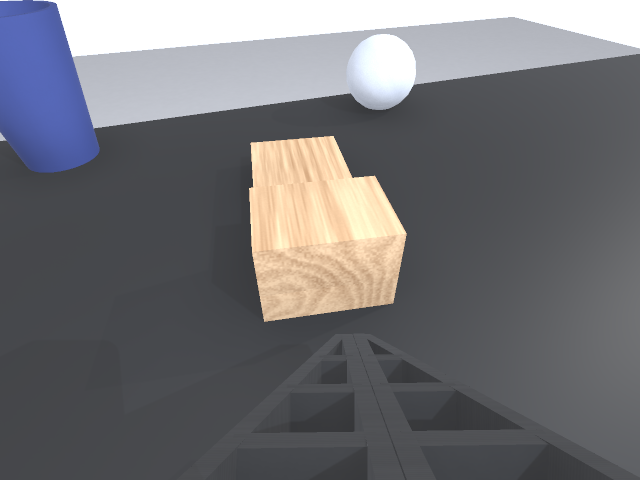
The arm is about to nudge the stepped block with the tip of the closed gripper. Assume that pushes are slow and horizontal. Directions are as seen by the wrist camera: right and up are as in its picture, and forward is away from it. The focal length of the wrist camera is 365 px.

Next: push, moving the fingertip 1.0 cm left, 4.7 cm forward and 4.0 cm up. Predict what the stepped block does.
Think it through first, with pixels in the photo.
The push goes from (352, 356) to (319, 229).
In the photo, it goes mostly up.
The center of mass is at (310, 213). Projected to the push's height, it's at (310, 194).
The push's line passes through the center of mass.
Pushing up, through the center of mass, slides it with almost no turn.
Answer: It slides along with almost no turn.

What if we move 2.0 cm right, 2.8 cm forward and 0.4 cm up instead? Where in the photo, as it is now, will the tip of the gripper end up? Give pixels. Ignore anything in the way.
(398, 322)

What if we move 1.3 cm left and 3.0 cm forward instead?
(312, 331)

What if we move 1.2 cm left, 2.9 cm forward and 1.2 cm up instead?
(315, 301)

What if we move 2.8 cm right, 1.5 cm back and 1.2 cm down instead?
(463, 420)

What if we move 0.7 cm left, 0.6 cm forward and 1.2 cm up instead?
(329, 313)

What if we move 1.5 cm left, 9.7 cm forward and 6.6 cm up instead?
(312, 187)

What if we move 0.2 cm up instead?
(352, 351)
